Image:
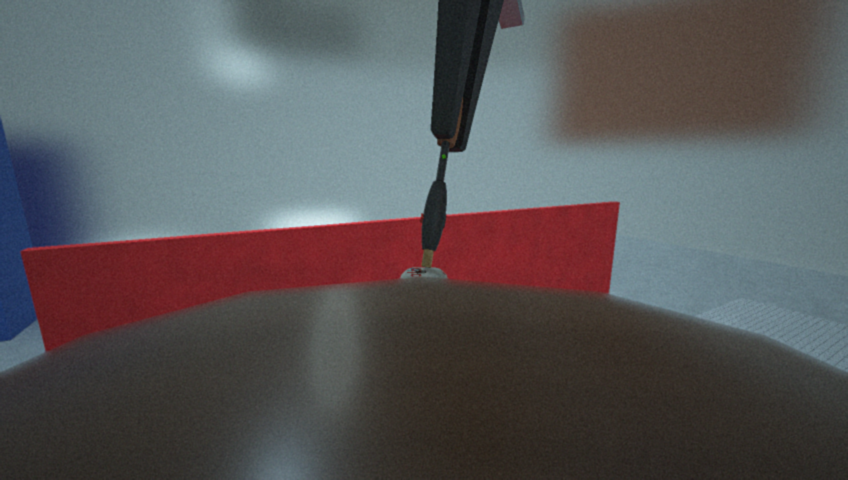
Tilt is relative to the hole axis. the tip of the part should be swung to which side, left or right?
right
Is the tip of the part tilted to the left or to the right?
The tip is tilted to the left.
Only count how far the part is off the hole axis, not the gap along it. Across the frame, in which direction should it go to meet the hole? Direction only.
left
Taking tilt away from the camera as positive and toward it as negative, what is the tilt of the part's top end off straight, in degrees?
+20°
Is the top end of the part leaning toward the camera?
No
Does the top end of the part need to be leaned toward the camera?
Yes
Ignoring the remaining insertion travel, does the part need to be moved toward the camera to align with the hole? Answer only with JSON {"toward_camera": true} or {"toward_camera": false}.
{"toward_camera": true}
